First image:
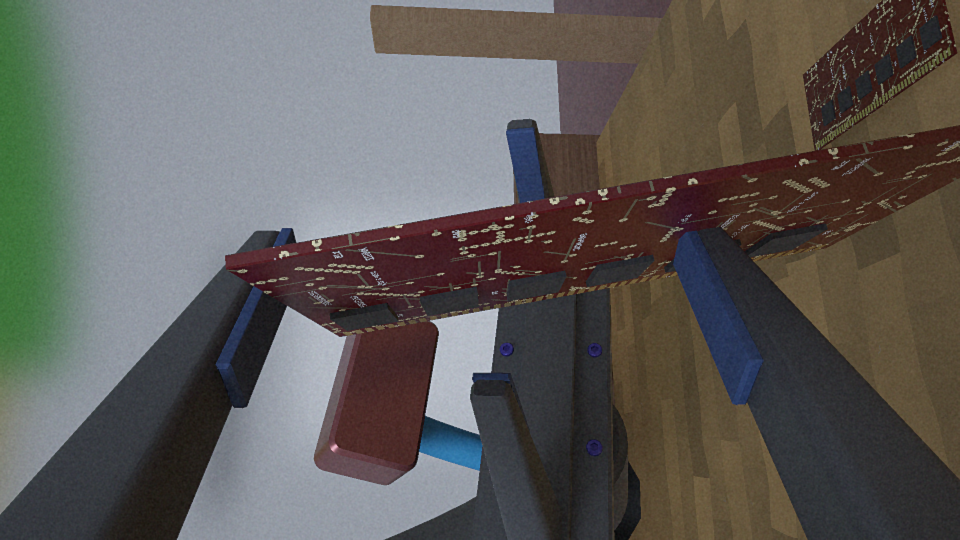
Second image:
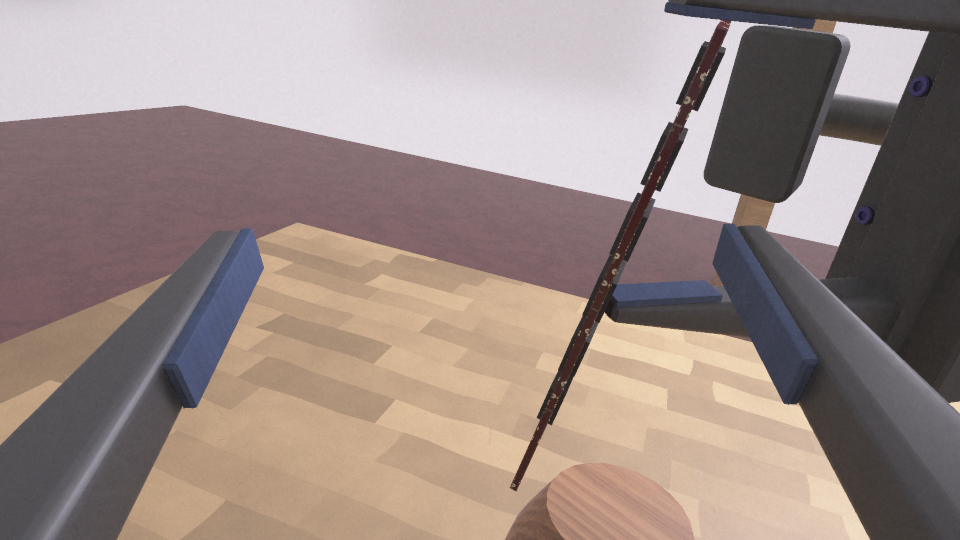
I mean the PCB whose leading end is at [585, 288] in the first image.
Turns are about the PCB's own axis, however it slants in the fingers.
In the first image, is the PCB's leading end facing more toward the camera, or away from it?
Away
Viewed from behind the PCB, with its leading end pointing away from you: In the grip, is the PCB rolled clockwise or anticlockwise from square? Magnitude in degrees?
Anticlockwise, 10°
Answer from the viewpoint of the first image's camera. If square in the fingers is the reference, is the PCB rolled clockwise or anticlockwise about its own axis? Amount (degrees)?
Anticlockwise, 10°
